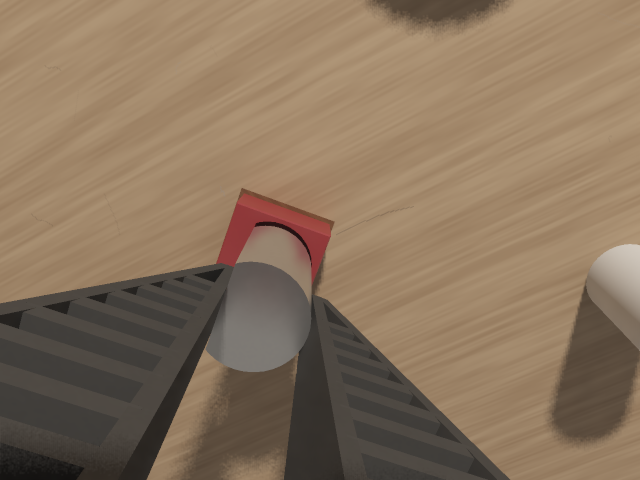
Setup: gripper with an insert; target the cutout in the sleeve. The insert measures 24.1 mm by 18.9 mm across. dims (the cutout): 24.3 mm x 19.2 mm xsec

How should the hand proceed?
It's lined up and straight, so slide it straight in.
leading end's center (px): (266, 269)
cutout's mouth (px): (268, 264)
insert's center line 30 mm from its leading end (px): (254, 310)
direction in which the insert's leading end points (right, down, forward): [-0.02, -0.24, 0.97]
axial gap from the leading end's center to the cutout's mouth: 5.3 mm
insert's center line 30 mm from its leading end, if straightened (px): (254, 310)
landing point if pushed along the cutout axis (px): (268, 264)
